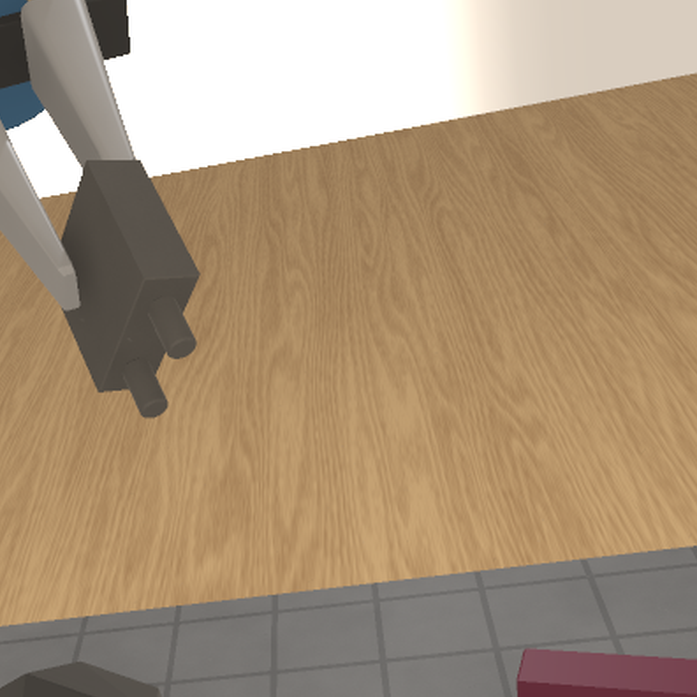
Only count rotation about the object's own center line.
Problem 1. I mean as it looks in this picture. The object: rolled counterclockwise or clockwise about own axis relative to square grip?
Clockwise

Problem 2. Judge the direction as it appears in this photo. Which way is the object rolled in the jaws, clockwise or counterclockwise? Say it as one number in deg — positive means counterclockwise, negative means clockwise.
-18.6
